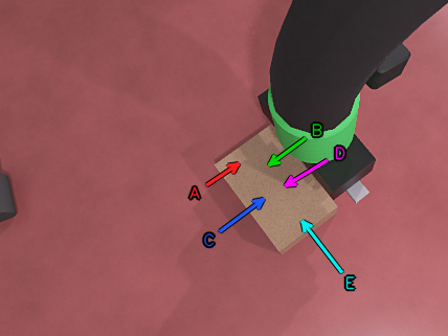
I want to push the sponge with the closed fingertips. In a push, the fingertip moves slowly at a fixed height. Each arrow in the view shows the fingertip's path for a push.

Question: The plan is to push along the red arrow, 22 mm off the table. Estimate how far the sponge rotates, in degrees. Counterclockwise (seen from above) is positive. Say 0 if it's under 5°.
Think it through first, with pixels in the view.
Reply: The push goes from [207, 184] to [237, 164].
In the view, it goes mostly right.
The center of mass is at [276, 189].
The push's line passes above the center of mass.
Pushing right, above the center of mass, turns it clockwise.
Answer: -19
